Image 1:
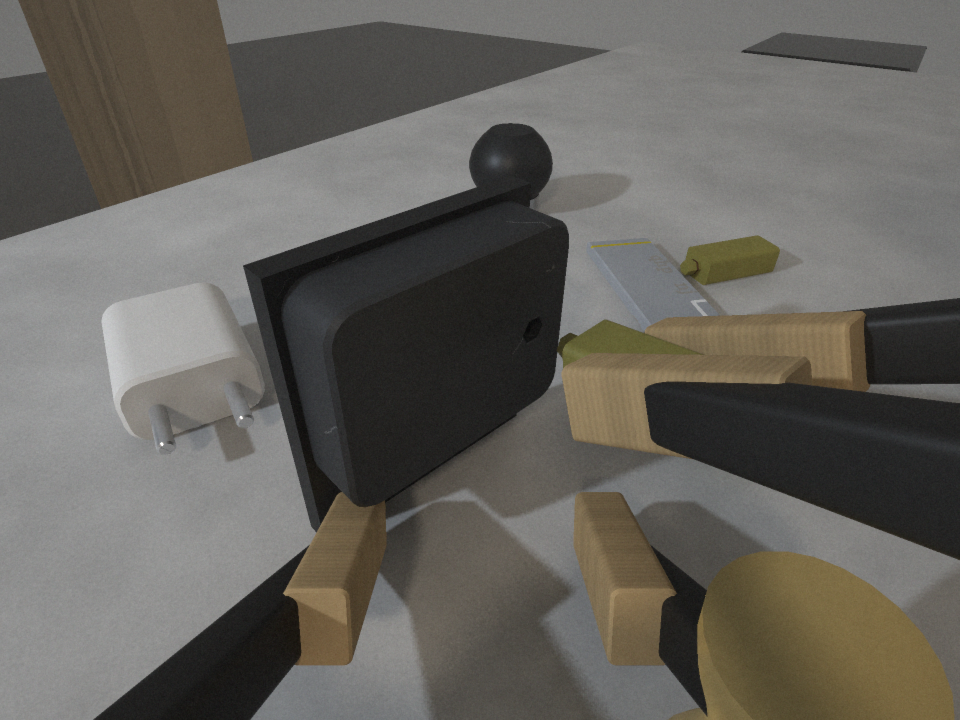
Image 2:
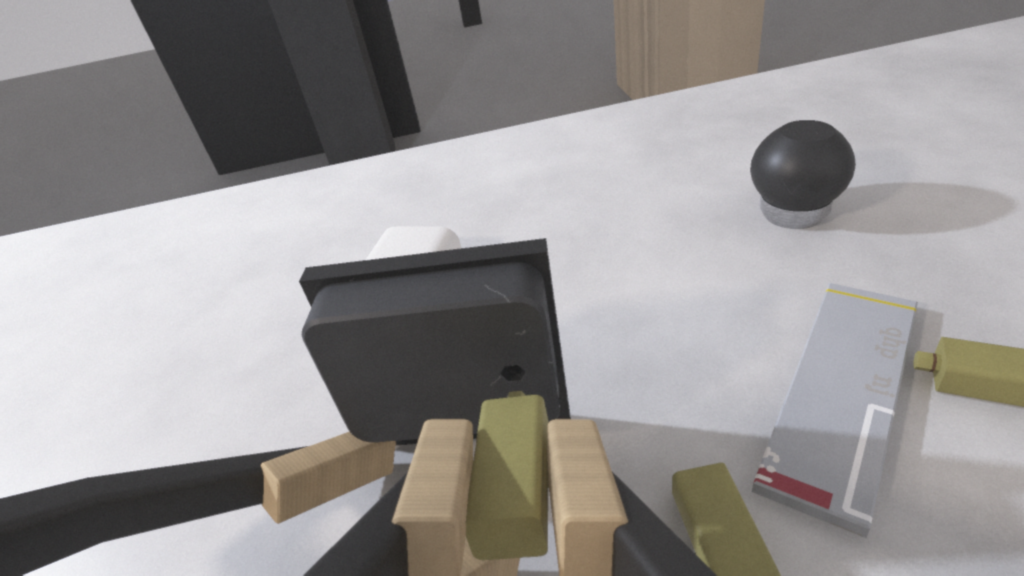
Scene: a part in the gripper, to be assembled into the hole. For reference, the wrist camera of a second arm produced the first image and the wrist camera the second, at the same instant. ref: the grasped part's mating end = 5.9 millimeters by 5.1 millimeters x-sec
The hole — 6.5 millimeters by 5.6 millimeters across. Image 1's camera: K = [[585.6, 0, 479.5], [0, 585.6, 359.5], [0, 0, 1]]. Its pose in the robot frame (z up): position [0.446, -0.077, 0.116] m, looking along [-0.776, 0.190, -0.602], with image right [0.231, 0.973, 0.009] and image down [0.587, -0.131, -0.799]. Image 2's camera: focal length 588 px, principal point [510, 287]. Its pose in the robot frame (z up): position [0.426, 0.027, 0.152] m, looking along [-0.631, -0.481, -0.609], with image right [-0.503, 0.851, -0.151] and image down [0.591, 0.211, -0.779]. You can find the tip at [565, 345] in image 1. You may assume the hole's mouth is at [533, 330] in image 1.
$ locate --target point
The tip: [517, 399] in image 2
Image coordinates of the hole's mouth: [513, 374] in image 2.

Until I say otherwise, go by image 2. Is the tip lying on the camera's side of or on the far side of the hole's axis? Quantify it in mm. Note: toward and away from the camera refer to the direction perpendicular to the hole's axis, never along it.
0.0 mm
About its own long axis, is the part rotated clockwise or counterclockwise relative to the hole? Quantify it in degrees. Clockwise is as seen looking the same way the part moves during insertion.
3° counterclockwise
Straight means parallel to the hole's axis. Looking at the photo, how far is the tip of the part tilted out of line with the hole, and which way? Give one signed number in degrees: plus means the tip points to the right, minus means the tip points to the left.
3°
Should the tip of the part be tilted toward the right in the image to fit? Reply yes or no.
no
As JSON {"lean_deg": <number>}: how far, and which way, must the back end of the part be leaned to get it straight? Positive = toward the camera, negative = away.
{"lean_deg": -8}
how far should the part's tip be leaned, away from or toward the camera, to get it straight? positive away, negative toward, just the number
-8°
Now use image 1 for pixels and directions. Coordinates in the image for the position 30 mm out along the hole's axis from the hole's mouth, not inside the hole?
[648, 394]
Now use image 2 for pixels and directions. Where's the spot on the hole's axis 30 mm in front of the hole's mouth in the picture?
[512, 476]
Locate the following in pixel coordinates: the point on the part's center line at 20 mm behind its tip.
[512, 461]
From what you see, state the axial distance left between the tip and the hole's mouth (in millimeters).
8.3
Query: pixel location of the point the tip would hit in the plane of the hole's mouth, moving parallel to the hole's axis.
[517, 374]
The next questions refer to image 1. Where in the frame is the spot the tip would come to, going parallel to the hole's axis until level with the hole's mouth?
[536, 329]
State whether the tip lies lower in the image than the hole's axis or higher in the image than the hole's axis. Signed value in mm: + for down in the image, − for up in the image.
-0.5
